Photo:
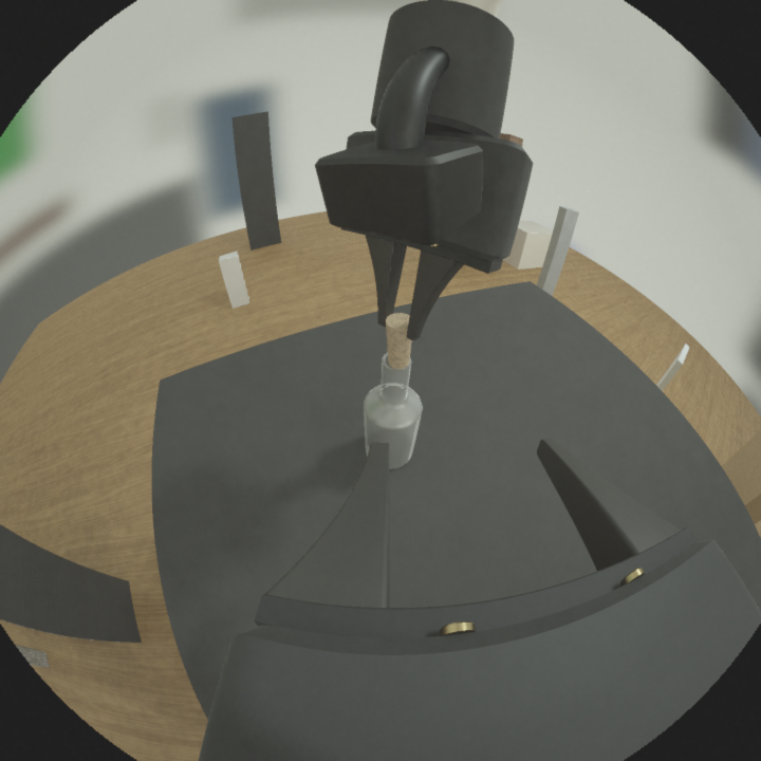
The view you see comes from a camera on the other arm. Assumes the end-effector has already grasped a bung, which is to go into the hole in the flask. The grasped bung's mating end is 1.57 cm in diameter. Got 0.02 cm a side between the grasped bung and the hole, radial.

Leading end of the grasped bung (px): (398, 361)
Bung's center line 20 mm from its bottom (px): (399, 338)
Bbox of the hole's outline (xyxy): [385, 352, 408, 368]
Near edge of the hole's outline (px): (396, 368)
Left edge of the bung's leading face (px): (388, 361)
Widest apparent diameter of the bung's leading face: 21 px
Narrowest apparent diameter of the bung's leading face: 15 px
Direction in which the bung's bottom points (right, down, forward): [0.03, 0.67, 0.74]
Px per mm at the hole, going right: 1.4
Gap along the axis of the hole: 0.6 mm
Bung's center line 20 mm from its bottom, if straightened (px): (400, 338)
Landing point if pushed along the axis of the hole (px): (398, 362)
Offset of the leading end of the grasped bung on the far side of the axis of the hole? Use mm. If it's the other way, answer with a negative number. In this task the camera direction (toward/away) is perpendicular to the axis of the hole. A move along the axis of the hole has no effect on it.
-1.4
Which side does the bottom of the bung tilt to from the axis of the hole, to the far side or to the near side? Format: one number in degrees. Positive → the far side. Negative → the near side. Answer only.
1.6
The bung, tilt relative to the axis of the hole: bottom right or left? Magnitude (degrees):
2.8° right
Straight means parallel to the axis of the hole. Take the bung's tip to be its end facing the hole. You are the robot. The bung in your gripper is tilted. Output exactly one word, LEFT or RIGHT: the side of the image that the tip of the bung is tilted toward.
RIGHT
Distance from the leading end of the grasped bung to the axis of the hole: 2.0 mm
